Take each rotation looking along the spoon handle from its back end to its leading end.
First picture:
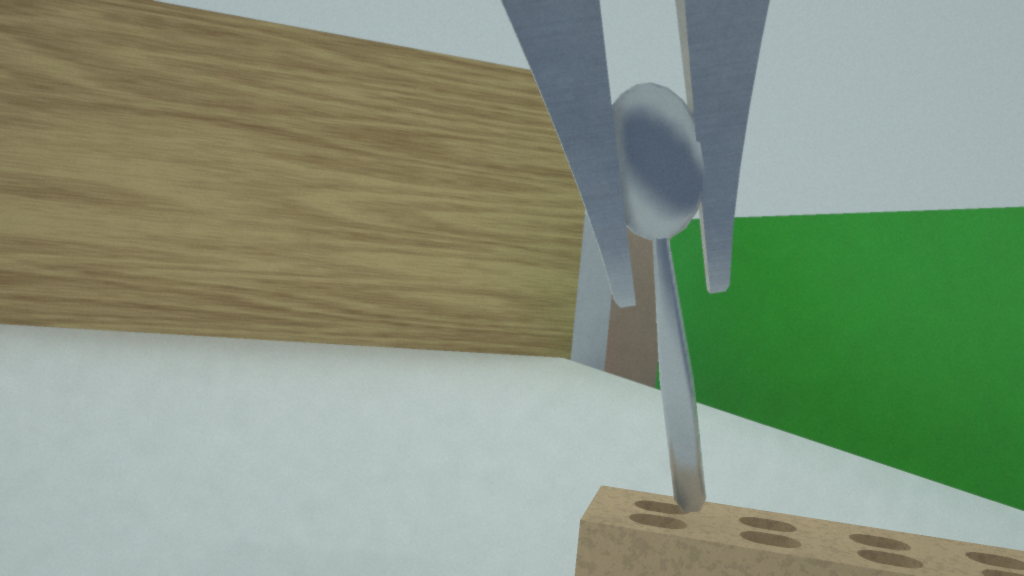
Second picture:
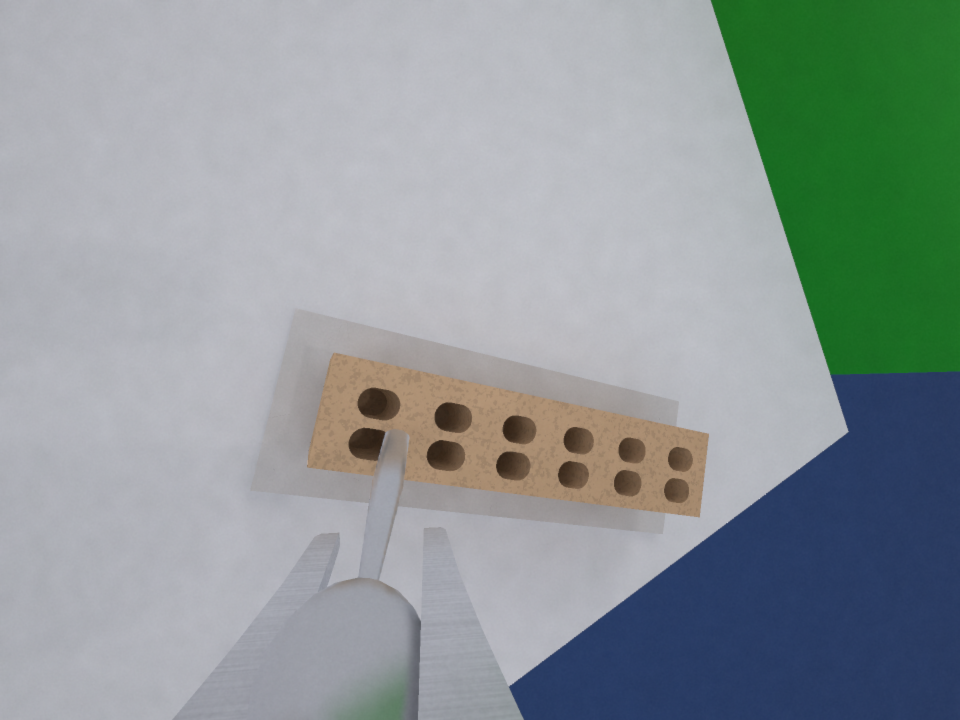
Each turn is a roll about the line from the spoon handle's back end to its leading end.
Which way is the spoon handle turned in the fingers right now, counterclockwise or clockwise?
clockwise
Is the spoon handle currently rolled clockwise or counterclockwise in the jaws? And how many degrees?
clockwise, 13°
